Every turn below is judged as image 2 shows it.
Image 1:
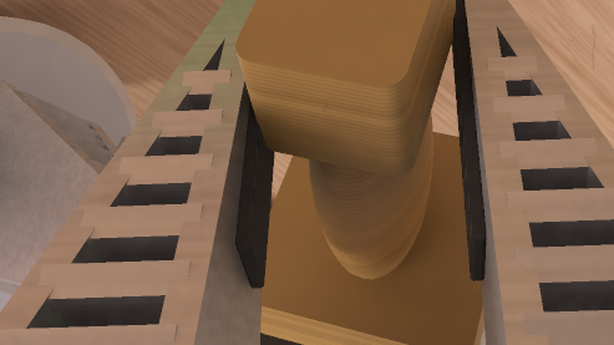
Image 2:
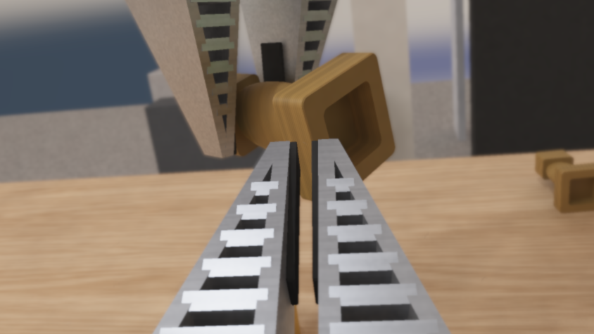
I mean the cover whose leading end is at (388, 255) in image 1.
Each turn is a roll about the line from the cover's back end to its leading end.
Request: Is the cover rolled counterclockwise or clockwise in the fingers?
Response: Counterclockwise

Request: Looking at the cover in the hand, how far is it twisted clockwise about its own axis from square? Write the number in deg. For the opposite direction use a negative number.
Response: -17
